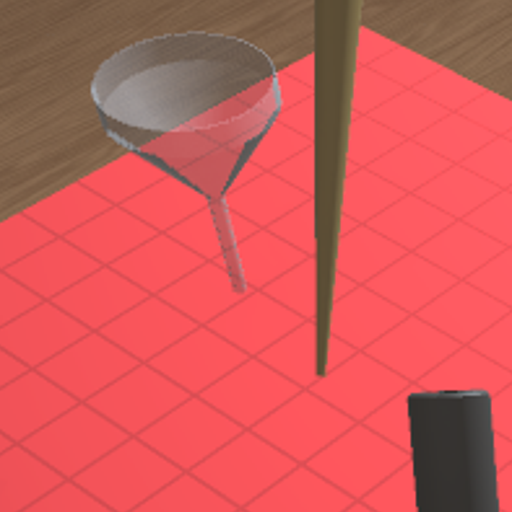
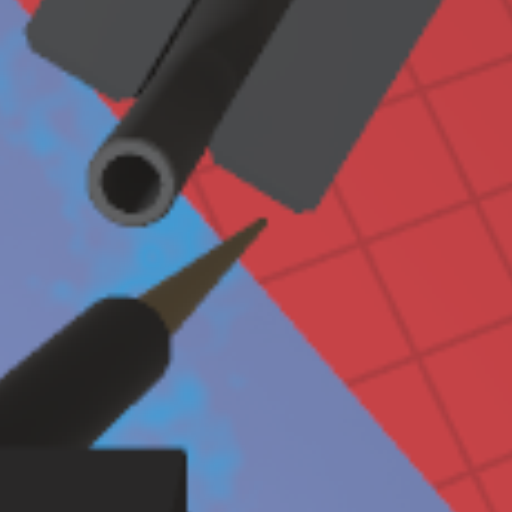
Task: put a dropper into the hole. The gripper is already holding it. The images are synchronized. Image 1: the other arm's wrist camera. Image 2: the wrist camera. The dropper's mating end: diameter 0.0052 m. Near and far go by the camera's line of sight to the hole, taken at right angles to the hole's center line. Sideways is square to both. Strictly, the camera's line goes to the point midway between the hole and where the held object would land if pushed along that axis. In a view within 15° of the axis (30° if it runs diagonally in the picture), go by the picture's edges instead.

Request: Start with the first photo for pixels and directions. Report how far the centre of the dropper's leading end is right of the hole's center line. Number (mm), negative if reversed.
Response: -13.6
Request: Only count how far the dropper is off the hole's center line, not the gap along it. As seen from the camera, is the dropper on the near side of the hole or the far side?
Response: near
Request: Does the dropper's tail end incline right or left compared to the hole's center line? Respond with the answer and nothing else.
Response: right
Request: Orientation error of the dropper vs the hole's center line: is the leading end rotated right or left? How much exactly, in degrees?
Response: 8 degrees left
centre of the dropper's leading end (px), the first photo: (320, 376)
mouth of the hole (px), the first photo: (448, 391)
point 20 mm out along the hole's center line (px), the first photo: (433, 209)
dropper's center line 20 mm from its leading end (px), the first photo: (329, 190)
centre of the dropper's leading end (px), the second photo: (262, 222)
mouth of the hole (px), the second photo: (131, 183)
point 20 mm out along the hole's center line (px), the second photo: (93, 238)
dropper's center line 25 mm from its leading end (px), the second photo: (189, 286)
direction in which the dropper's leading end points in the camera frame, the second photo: [0.20, -0.32, 0.93]
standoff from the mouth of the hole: 2.4 mm
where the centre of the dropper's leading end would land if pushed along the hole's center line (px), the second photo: (265, 216)
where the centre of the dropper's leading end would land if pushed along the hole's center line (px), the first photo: (322, 398)
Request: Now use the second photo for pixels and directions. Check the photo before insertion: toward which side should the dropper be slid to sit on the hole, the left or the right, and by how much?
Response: The left, 13.0 mm
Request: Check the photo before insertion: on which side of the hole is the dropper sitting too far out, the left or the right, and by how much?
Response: The right, 13.0 mm
